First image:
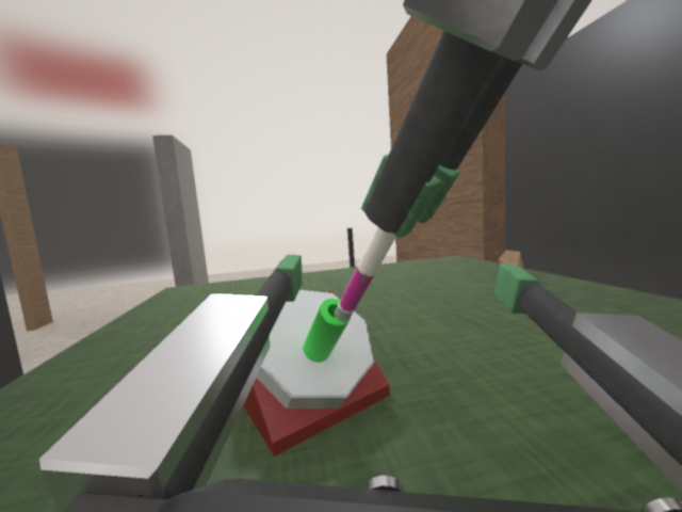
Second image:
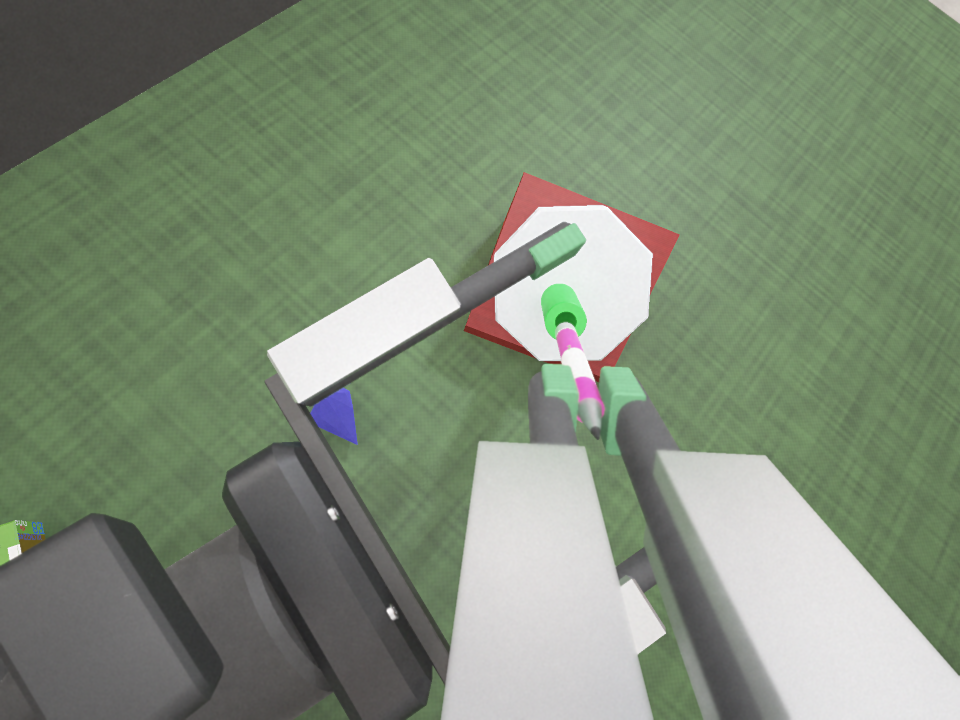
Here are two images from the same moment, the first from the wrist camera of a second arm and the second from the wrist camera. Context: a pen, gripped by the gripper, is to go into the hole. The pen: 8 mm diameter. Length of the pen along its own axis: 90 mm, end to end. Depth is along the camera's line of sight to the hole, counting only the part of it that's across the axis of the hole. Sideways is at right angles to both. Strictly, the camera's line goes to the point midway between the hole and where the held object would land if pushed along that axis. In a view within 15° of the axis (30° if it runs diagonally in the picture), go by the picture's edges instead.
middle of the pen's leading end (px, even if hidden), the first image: (341, 316)
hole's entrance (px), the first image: (336, 310)
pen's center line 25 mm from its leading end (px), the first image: (359, 282)
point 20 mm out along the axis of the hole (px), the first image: (349, 284)
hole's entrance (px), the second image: (565, 322)
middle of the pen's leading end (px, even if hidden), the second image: (565, 331)
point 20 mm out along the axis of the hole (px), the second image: (570, 336)
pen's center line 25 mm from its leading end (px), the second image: (571, 351)
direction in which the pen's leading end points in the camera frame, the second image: [0.06, -0.33, 0.94]
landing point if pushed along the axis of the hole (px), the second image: (565, 331)
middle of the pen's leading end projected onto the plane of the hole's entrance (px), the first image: (341, 316)

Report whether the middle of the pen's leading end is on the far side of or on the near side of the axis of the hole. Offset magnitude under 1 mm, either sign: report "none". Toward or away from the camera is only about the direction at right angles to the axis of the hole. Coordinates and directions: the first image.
near side

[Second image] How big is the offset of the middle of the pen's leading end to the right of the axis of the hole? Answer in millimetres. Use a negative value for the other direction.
-1

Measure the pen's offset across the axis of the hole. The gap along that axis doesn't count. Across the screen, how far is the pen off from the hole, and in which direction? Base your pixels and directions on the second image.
1 mm to the left
